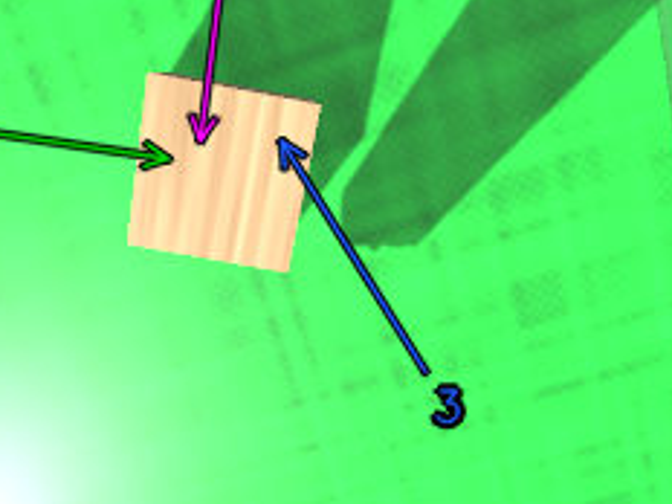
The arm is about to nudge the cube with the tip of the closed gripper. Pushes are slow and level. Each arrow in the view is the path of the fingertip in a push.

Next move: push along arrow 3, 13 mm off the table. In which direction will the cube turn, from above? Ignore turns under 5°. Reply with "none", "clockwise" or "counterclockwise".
counterclockwise

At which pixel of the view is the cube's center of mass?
[225, 167]

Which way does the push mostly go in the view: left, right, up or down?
up

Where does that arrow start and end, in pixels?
From [425, 372] to [282, 141]
